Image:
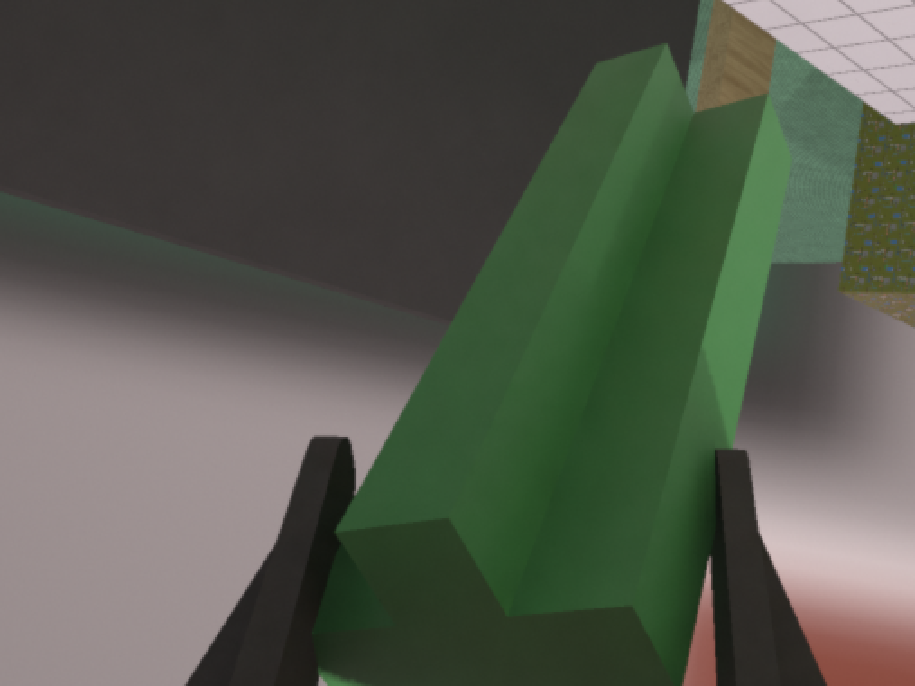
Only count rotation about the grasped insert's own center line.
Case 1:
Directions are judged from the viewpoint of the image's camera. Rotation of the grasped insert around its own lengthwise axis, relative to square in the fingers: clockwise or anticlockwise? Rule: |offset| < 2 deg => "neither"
anticlockwise

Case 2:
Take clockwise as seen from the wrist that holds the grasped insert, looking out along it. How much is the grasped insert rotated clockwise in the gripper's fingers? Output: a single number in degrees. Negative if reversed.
-23.8

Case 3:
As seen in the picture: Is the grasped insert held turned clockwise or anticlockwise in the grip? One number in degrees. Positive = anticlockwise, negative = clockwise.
23.8
